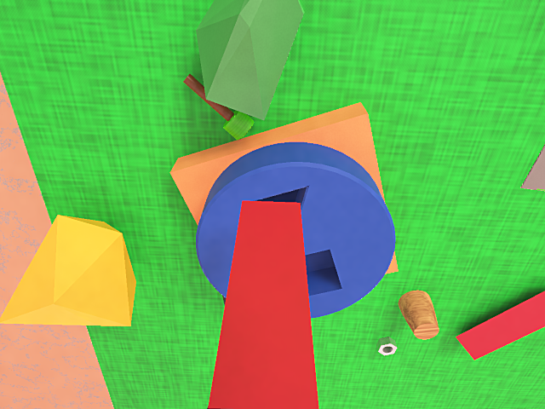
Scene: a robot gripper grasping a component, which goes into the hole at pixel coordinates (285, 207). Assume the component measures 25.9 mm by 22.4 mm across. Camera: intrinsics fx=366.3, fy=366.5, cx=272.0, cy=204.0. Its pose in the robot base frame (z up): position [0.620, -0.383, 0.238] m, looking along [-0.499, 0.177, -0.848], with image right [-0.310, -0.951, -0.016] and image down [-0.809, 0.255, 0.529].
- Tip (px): (270, 215)

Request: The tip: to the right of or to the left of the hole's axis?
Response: Left

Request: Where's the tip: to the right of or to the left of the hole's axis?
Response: Left
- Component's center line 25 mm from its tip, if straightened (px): (269, 250)

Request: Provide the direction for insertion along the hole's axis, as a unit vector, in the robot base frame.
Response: [0.00, 0.00, -1.00]

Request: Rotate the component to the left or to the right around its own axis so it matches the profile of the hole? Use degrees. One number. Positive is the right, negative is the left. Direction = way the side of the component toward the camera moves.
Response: -20

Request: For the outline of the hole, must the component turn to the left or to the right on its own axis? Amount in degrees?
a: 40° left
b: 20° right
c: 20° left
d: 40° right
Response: c

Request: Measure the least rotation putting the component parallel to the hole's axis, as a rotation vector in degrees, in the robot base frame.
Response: [0, 0, 0]
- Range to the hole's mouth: 21.8 cm
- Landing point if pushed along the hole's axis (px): (272, 171)

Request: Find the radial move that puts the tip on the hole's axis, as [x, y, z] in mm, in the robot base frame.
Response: [-25.0, 0.2, 0.0]
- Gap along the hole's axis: 44.4 mm

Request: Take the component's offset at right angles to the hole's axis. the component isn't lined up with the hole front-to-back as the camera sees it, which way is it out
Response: forward, toward the camera

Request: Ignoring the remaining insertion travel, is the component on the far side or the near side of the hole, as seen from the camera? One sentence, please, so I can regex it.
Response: It is on the near side.
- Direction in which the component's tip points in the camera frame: [0.02, -0.53, 0.85]
